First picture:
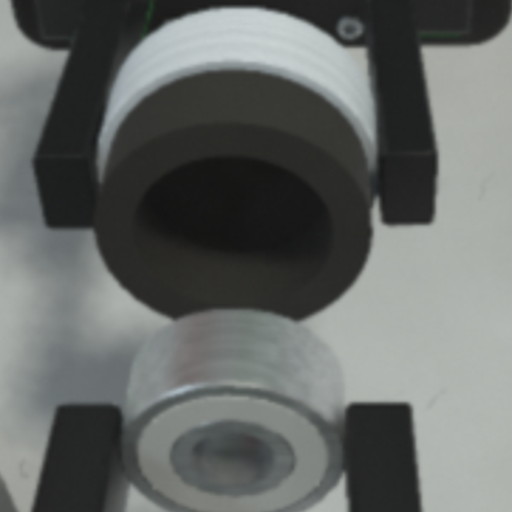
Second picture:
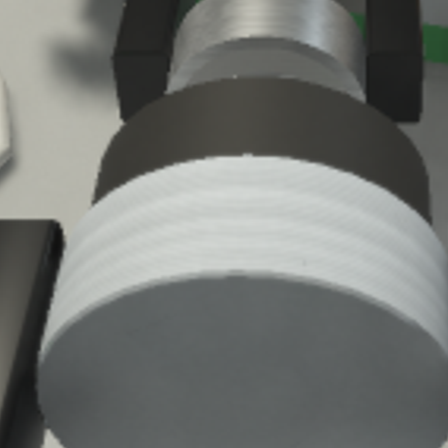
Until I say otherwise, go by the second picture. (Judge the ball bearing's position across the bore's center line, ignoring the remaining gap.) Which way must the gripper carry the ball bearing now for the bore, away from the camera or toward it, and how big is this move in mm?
Toward the camera, 6.2 mm.
